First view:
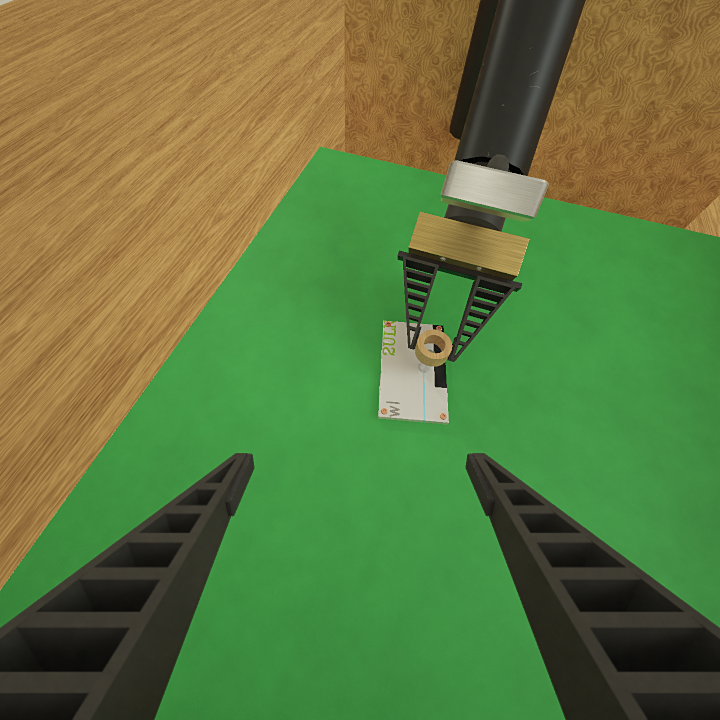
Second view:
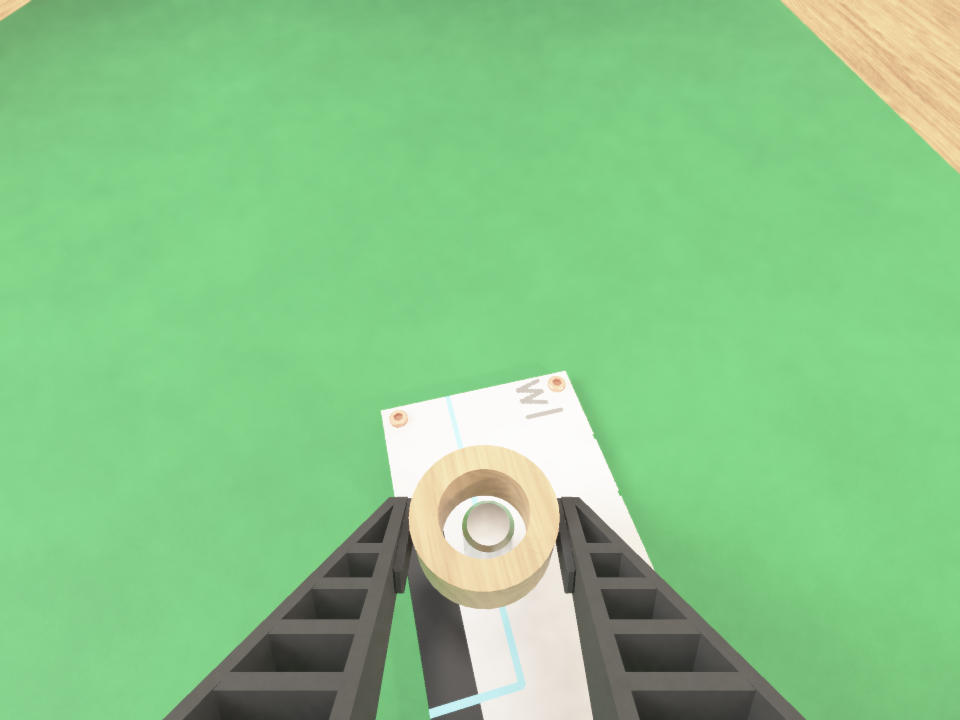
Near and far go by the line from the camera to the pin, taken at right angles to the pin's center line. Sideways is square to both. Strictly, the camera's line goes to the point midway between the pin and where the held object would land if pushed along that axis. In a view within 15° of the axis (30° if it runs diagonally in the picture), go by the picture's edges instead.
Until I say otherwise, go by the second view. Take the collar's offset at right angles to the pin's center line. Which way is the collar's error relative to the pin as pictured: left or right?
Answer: Left

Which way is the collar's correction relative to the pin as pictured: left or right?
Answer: Right

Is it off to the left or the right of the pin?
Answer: left

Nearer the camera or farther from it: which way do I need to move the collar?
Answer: Farther from it.
